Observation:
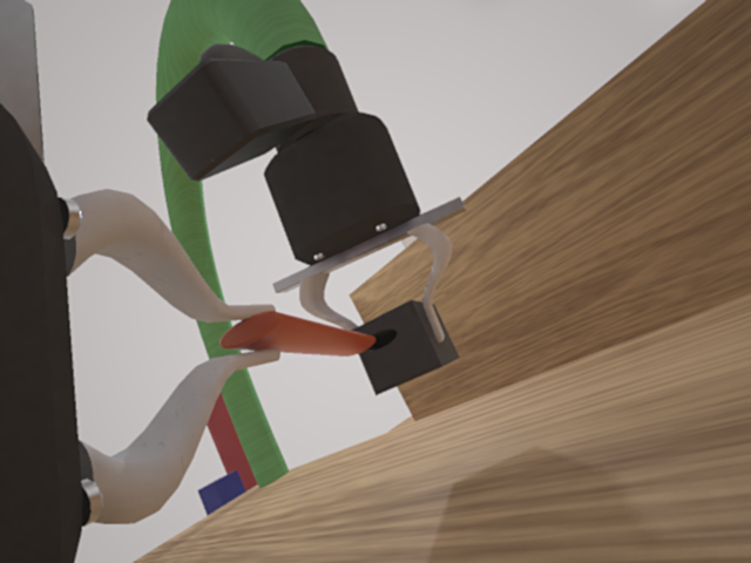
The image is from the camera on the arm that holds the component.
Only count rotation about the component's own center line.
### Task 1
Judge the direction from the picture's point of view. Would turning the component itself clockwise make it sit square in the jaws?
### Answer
Yes
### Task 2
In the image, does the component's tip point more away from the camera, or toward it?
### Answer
Away
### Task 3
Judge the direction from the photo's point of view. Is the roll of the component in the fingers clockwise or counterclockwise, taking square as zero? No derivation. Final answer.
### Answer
Counterclockwise
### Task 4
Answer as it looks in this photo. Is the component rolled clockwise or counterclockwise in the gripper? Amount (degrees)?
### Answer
Counterclockwise, 17.5 deg
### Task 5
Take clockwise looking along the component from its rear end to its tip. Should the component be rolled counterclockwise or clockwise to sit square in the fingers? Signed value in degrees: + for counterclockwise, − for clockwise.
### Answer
-17.5
